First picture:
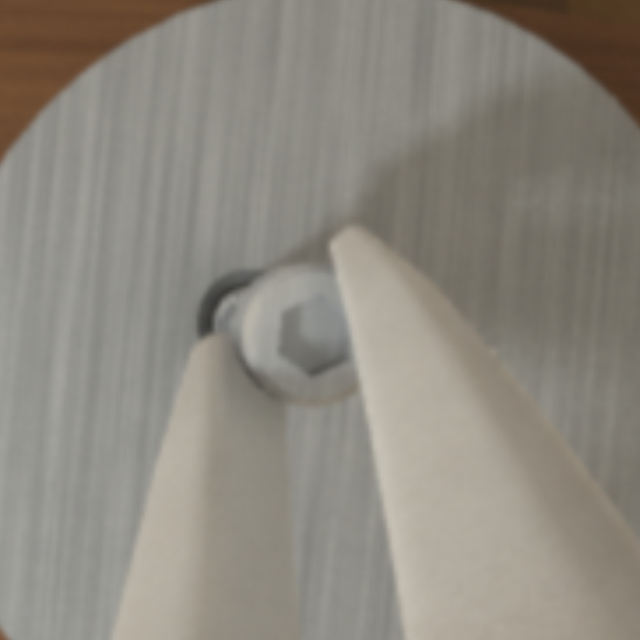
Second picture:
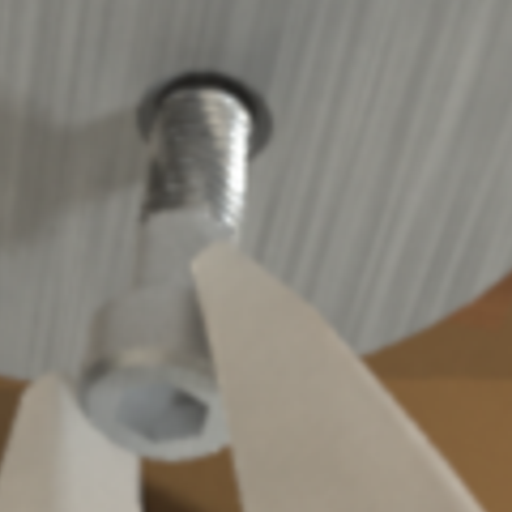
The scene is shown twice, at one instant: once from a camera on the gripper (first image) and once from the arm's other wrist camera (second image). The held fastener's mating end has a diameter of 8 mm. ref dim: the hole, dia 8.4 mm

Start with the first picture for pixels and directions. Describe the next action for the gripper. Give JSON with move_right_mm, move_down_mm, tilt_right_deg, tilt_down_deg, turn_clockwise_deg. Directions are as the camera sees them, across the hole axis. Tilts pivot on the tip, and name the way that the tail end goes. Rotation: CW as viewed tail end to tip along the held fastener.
{"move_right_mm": -0.1, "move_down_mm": -0.1, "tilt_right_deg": 0, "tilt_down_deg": 0, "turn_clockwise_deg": 0}
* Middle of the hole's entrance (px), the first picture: [250, 322]
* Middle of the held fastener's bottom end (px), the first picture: [250, 323]
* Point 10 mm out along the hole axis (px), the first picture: [268, 325]
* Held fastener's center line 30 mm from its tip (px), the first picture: [314, 335]
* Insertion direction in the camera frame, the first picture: [-0.15, 0.02, 0.99]
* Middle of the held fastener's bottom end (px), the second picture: [203, 122]
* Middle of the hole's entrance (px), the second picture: [204, 121]
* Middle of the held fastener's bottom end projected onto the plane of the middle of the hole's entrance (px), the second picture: [203, 121]
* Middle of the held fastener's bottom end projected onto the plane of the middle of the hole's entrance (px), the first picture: [250, 323]

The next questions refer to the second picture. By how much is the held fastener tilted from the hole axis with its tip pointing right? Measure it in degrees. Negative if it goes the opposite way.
0

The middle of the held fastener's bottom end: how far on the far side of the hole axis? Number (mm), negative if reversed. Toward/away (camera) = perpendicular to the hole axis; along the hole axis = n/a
-0.1

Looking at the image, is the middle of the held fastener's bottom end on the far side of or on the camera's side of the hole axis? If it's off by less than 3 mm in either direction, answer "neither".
neither
